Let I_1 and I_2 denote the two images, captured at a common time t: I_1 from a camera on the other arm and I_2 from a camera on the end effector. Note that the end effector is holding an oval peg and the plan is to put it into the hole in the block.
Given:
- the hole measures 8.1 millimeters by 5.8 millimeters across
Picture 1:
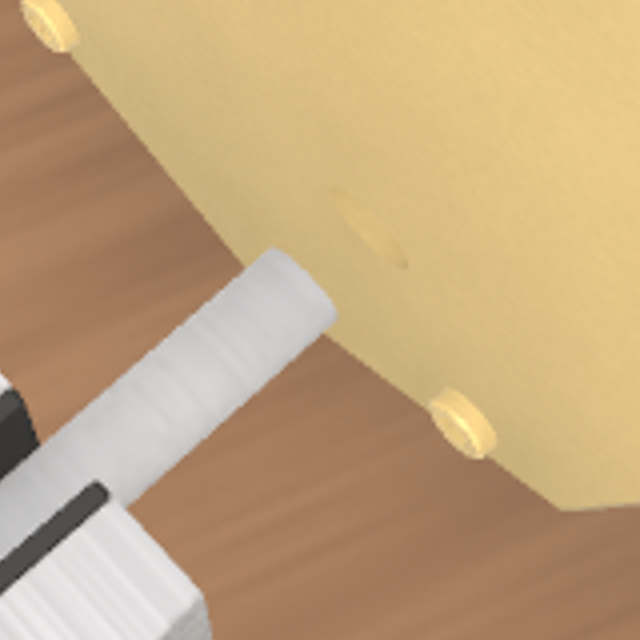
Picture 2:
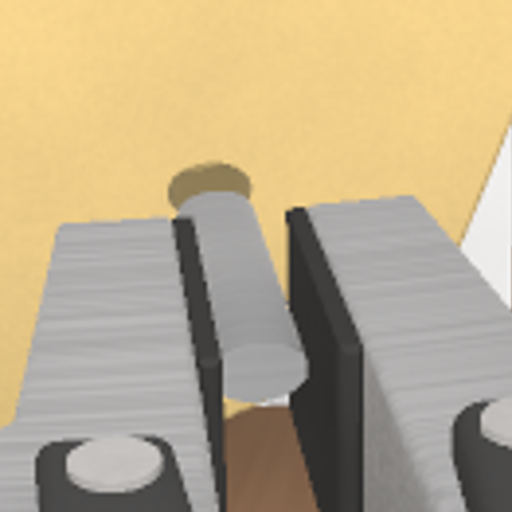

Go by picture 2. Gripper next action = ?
It's lined up and straight, so guide it straight in.
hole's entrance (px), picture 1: (368, 227)
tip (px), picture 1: (303, 283)
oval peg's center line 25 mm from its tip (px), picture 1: (30, 523)
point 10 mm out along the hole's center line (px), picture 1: (264, 317)
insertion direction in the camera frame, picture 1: [0.74, -0.60, 0.32]
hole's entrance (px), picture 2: (209, 191)
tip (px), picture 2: (215, 215)
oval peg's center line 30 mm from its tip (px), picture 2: (256, 363)
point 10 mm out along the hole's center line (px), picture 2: (219, 229)
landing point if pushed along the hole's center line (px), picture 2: (209, 191)
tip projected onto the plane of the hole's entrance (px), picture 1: (368, 227)

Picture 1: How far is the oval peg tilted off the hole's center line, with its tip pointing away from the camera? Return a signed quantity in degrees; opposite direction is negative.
0
